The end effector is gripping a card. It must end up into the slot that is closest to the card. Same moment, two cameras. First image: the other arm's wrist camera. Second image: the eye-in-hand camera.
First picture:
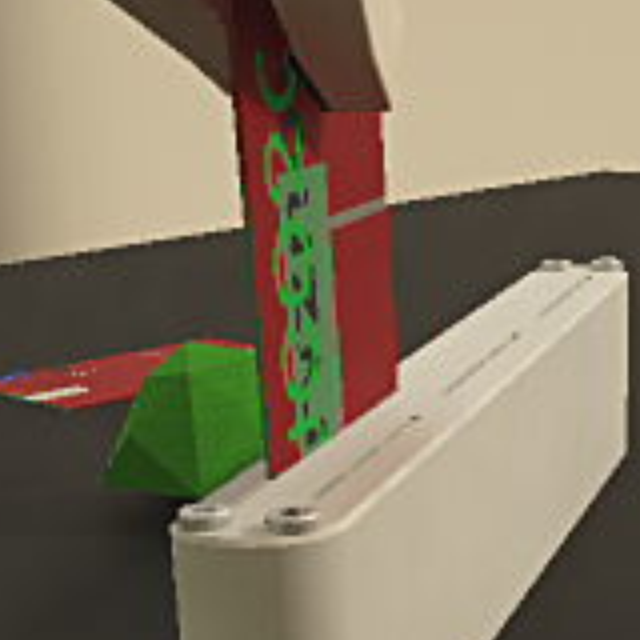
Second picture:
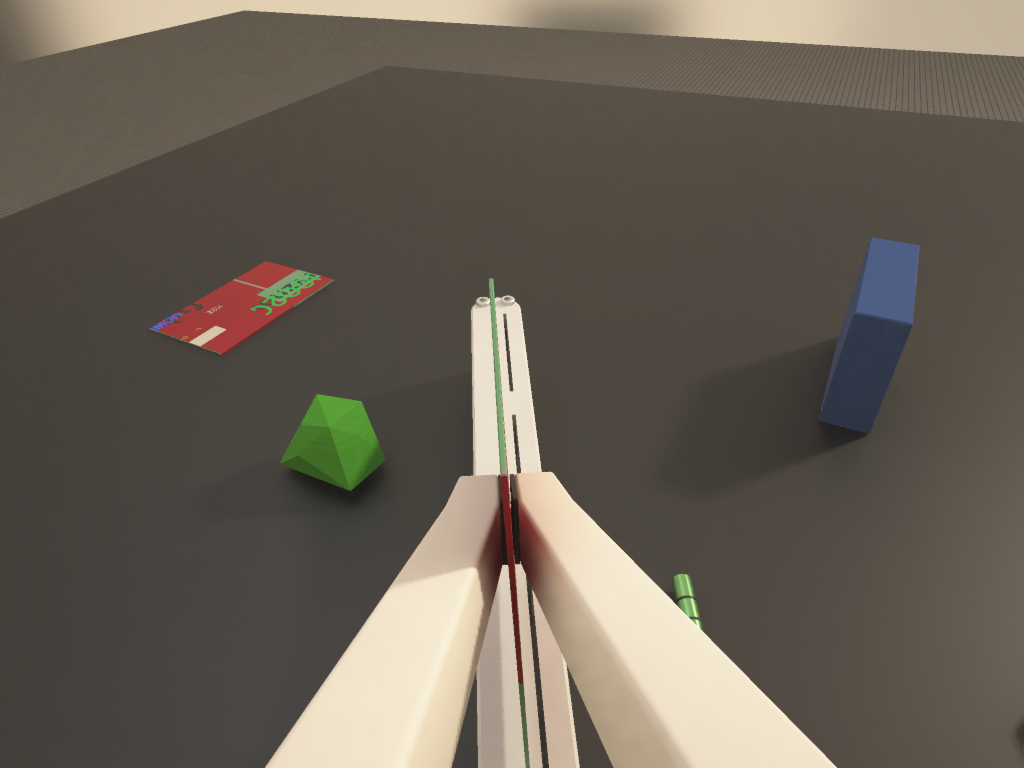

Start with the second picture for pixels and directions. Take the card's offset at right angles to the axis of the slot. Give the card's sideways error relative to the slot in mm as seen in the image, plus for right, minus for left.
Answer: -4.1 mm
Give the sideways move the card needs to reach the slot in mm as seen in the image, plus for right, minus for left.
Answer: +4.1 mm
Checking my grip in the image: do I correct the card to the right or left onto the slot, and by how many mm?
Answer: Right, 4.1 mm
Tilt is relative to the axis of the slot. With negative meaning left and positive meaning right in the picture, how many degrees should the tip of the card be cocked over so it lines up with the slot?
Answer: -2°
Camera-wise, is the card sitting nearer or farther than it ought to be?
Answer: farther
